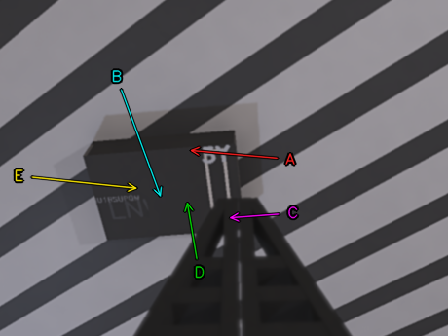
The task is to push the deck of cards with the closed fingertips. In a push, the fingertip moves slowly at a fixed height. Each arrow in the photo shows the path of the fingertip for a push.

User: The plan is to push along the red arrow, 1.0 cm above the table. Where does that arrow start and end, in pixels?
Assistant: From [277, 158] to [191, 150]

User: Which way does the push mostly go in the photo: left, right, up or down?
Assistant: left

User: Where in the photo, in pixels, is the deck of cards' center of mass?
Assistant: [169, 186]

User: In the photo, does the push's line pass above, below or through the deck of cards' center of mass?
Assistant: Above it

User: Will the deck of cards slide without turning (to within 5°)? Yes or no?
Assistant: No
